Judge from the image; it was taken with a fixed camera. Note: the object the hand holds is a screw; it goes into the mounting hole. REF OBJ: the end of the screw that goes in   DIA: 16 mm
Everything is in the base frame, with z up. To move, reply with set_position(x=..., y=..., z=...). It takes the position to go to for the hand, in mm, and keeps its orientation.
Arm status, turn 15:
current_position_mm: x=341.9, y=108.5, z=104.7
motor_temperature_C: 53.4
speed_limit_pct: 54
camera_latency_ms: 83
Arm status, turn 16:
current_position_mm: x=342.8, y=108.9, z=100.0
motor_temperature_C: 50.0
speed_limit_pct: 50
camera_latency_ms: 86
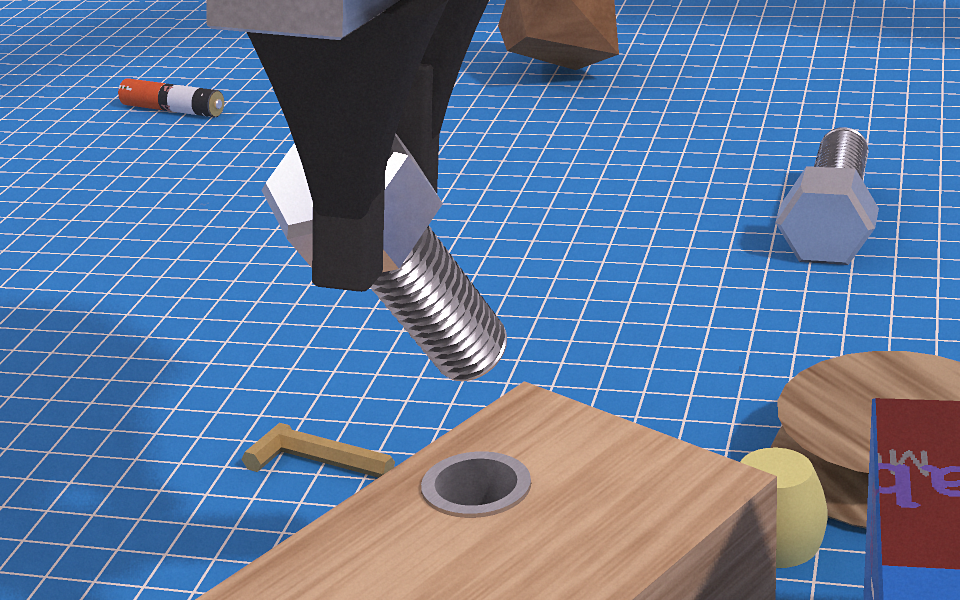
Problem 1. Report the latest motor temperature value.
50.0 C
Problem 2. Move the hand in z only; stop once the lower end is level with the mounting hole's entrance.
set_position(x=342.8, y=108.9, z=68.6)
